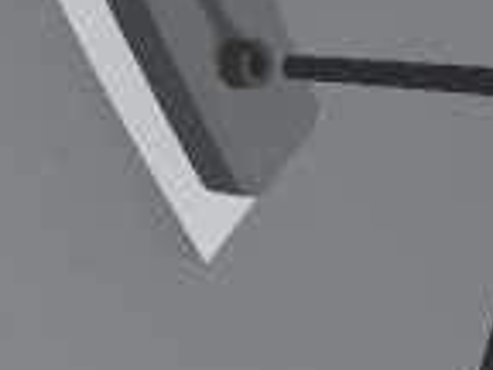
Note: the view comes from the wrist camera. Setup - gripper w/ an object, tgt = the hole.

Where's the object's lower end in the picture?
[290, 66]
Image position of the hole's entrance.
[257, 64]
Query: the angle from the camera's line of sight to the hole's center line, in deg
48°
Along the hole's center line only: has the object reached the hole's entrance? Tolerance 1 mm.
no
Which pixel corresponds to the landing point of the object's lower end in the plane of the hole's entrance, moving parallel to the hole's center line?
[257, 64]
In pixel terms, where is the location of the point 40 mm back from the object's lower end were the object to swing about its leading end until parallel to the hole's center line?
[485, 78]
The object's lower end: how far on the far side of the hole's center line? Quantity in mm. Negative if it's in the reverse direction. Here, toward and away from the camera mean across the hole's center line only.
0.0
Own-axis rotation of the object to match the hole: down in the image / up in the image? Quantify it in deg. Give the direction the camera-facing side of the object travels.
Can't tell exactly from this view: probably between 15° up and 32° down. I'd look again from closer, or from another side.
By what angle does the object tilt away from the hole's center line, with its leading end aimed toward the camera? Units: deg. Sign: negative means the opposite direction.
-8
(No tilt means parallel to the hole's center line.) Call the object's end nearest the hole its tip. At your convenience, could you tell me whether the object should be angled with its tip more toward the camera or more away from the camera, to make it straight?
Toward
